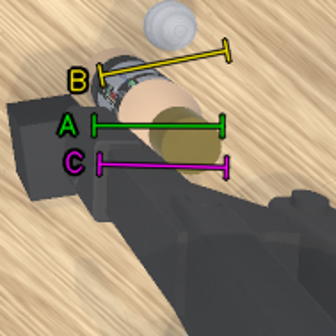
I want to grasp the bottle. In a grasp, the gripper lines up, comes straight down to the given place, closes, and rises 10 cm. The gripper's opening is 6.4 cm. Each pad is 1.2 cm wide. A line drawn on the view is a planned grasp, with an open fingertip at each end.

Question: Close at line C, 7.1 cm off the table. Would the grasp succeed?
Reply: No.
